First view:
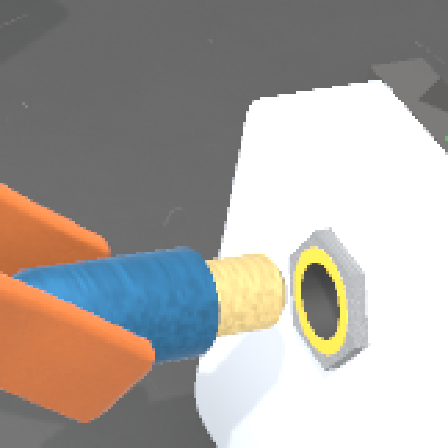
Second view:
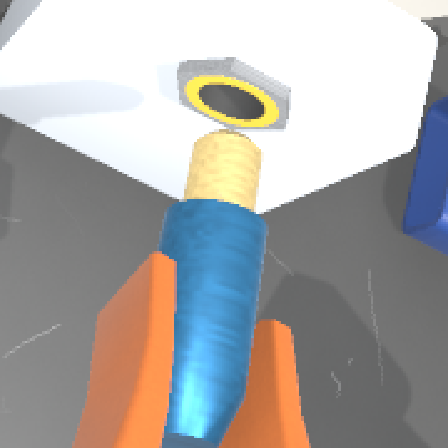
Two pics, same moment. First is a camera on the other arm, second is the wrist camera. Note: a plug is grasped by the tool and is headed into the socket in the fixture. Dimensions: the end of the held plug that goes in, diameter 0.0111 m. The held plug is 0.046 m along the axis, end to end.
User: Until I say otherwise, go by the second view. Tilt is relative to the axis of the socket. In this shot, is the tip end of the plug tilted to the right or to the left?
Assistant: It's tilted to the left.

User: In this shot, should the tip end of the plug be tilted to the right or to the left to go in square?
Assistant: It should be tilted to the right.

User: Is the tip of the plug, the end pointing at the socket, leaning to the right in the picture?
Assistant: No

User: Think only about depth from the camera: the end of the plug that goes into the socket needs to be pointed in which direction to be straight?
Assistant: Toward the camera

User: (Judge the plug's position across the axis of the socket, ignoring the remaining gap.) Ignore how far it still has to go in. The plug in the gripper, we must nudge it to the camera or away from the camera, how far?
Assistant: Away from the camera, 4 mm.

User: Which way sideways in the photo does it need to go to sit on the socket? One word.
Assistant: left
